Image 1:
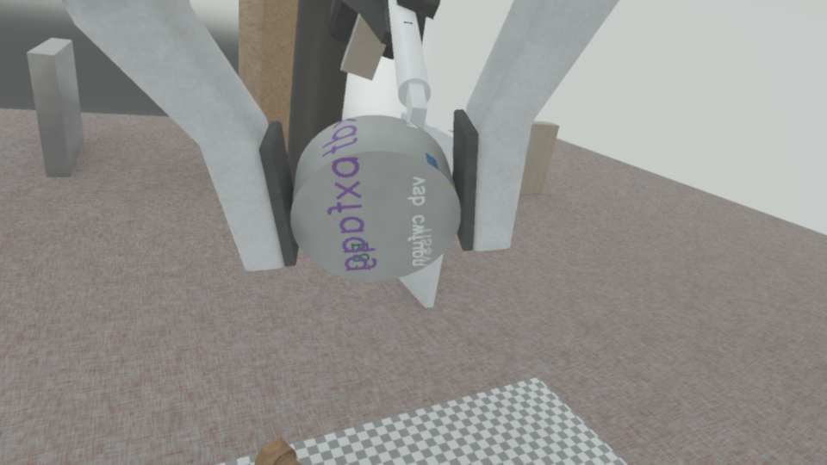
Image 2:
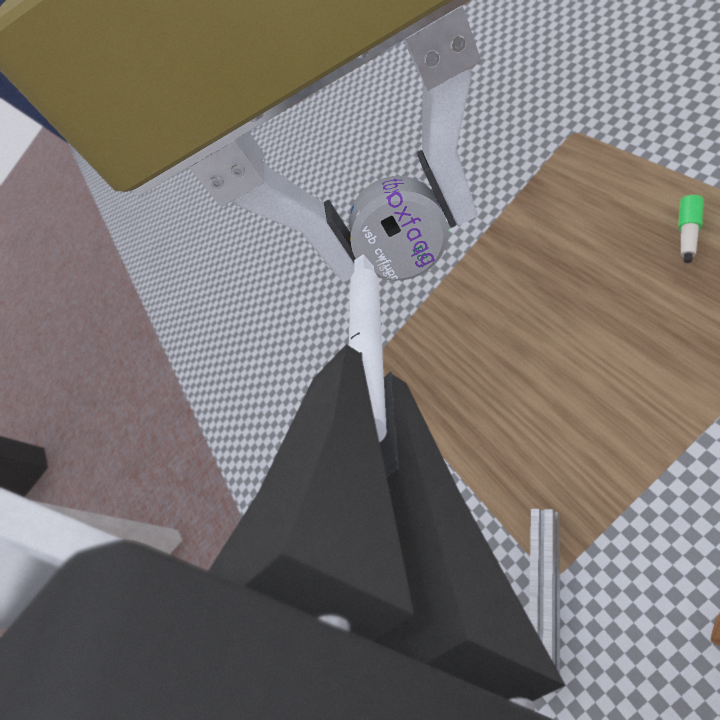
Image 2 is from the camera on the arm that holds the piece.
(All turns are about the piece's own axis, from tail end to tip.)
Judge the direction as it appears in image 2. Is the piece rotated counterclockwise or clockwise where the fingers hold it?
Clockwise
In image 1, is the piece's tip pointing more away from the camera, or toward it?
Toward
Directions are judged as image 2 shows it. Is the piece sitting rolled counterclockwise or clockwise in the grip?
Clockwise
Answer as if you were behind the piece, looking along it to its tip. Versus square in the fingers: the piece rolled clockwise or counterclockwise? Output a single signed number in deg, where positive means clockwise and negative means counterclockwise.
13.5
